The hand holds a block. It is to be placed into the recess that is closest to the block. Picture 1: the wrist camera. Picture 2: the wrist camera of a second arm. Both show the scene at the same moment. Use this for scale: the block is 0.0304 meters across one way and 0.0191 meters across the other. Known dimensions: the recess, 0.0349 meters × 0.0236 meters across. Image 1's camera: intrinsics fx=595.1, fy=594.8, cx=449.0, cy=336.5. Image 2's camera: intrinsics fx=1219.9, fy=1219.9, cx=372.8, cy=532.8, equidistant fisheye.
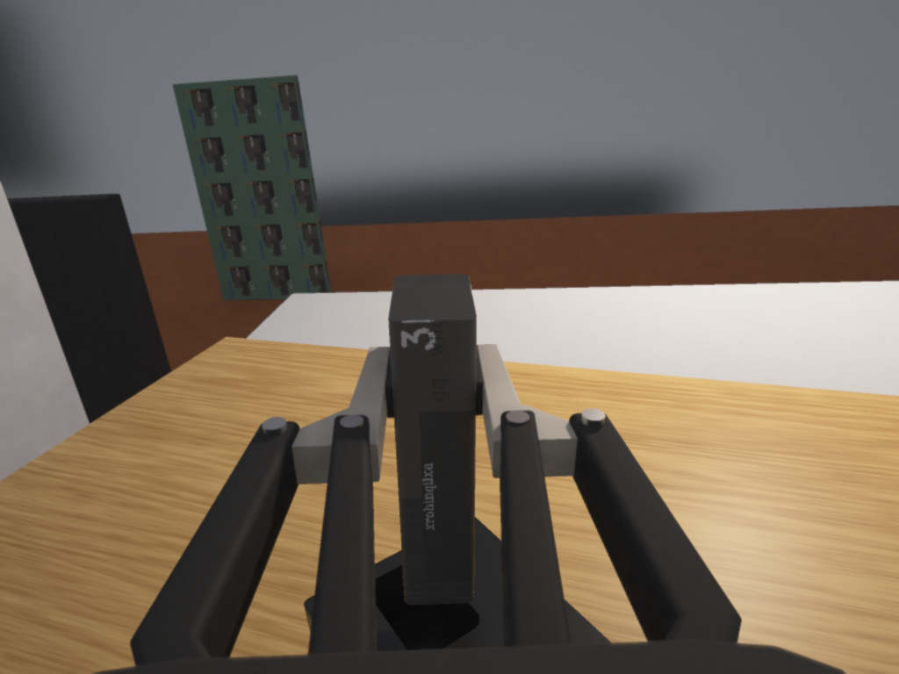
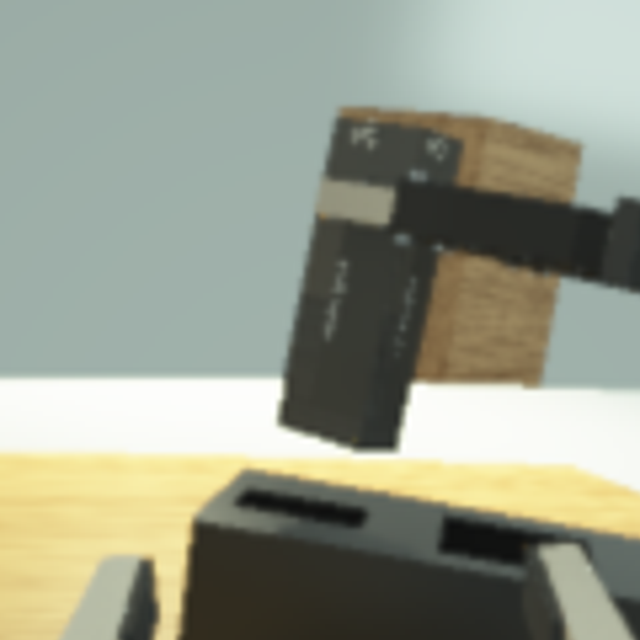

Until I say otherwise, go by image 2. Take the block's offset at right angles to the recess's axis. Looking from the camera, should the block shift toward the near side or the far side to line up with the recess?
Near side
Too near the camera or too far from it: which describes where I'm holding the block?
Too far from it.
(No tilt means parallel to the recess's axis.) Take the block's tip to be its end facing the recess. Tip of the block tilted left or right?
Left
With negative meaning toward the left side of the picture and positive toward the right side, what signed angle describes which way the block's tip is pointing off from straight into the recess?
-3°
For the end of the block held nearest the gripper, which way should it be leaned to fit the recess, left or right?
left
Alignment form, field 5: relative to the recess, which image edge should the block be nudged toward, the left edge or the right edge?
Left edge
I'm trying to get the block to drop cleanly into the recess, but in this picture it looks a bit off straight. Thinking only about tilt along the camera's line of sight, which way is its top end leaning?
Away from the camera
